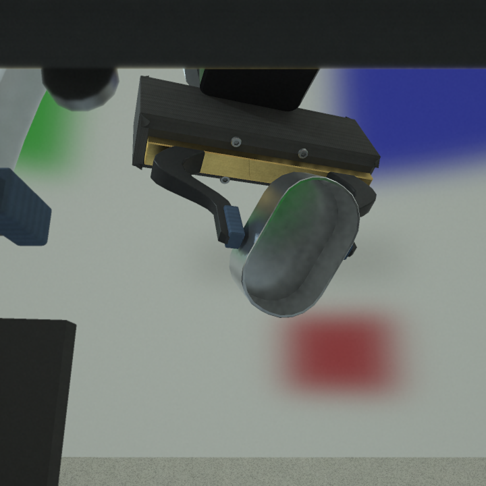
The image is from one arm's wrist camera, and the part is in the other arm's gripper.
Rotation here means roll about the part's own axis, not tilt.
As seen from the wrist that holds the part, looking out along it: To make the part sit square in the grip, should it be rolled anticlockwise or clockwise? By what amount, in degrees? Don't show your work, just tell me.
21.2 degrees clockwise

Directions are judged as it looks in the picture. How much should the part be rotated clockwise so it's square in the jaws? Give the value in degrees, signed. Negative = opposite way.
-21.2

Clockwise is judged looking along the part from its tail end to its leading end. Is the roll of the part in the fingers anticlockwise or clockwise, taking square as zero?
Anticlockwise
